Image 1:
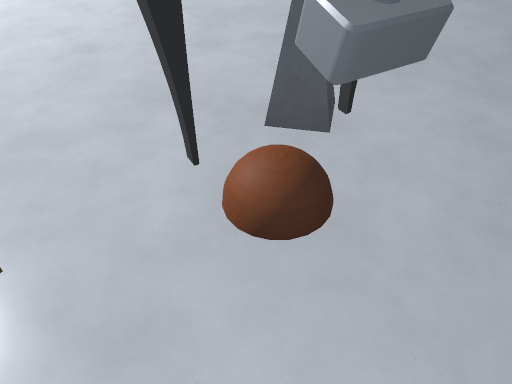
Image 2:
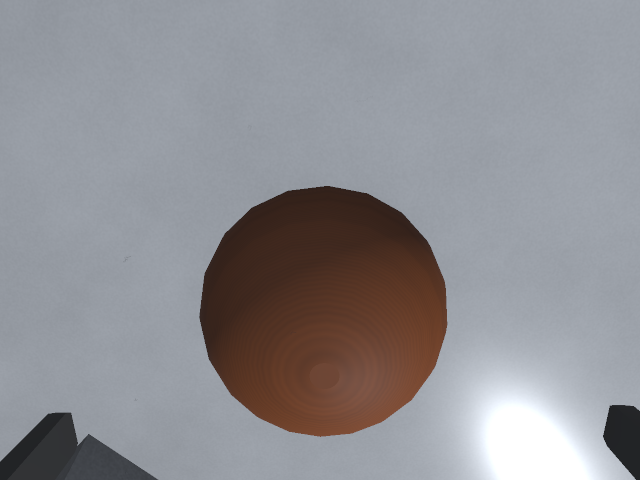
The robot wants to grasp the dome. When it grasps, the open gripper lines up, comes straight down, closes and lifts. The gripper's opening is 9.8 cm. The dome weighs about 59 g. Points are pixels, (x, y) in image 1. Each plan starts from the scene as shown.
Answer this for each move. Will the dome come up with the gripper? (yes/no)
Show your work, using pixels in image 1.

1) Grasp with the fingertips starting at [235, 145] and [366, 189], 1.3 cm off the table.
Way in: clear.
The fingers overlap it by 1.7 cm from their tips.
They meet a corner or a slope.
That's too steep for friction to hold.
Answer: no

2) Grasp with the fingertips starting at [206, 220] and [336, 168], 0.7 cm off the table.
Way in: clear.
The fingers overlap it by 2.9 cm from their tips.
Width at the pads: 7.0 cm
Once gripped, the pads press on it about 15° from head-on.
Weight: about 59 g
Center of mass: [277, 183], 0.1 cm horizontally from the middle of where it's gripped
The pads can hold that.
Answer: yes
